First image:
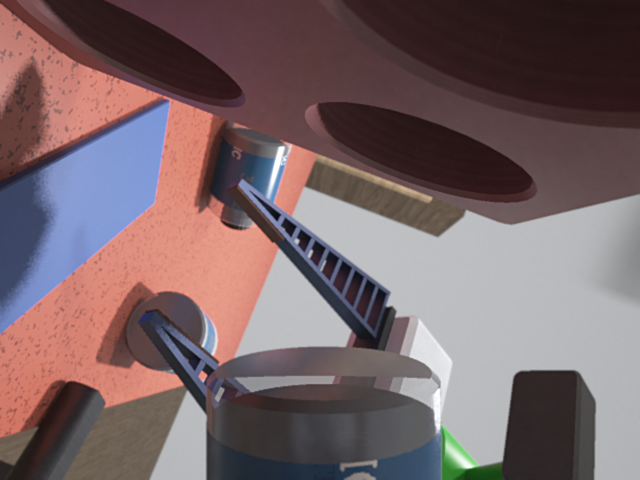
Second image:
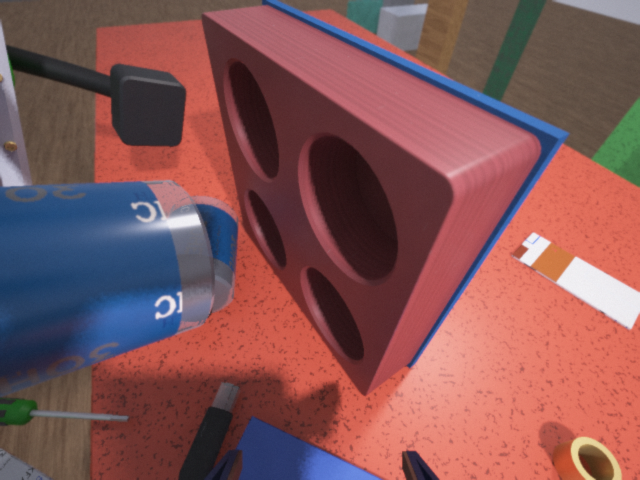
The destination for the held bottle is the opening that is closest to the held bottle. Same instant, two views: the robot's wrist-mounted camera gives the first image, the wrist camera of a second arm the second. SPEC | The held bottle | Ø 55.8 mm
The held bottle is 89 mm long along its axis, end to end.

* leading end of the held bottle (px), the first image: (323, 367)
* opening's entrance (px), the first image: (415, 158)
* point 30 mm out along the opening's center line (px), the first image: (377, 257)
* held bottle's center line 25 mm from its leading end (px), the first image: (323, 470)
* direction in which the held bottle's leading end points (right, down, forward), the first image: [0.00, -1.00, 0.00]
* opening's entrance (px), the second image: (340, 214)
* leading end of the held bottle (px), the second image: (183, 254)
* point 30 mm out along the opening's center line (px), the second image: (276, 242)
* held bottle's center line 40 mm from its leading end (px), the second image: (48, 280)
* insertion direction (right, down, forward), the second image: [0.83, -0.40, 0.40]
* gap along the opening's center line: 60.9 mm
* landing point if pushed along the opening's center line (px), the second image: (316, 198)
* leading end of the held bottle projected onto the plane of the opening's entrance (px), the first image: (411, 136)
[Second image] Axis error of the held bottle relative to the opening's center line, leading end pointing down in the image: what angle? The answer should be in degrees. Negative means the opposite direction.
11
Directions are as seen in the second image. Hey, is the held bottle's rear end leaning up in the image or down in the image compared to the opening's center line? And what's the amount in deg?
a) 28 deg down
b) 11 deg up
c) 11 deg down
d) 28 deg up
b
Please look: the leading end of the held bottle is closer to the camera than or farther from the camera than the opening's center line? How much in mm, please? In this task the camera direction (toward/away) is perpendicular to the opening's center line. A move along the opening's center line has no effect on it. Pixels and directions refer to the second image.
farther, 14.8 mm
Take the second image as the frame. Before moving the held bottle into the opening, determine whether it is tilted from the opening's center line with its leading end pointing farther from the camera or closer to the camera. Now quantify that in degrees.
farther, 18 deg
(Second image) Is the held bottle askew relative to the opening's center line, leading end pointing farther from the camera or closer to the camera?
farther
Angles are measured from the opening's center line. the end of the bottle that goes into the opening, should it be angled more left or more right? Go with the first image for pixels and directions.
right
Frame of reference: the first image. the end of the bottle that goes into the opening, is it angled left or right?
left
